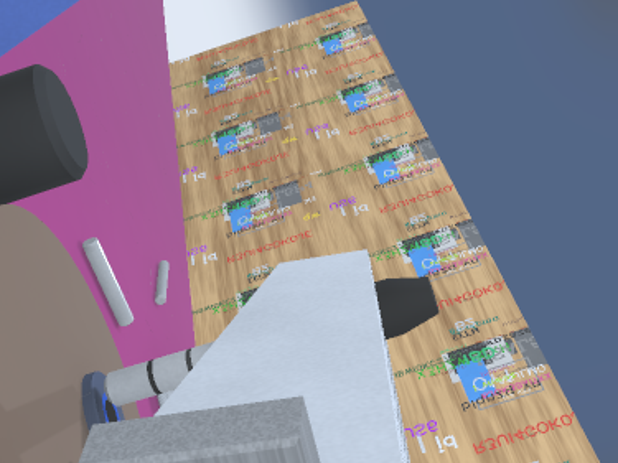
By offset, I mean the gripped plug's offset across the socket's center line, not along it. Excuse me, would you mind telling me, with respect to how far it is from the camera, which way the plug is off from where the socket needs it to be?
Too near the camera
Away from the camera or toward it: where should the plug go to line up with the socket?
Away from it
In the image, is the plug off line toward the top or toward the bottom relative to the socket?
Toward the top
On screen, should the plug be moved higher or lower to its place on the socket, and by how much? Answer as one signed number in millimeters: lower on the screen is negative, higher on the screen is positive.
-4.6 mm
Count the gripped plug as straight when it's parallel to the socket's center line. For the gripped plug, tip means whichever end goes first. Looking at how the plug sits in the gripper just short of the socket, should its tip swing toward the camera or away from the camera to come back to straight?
Its tip should swing 7° toward the camera.
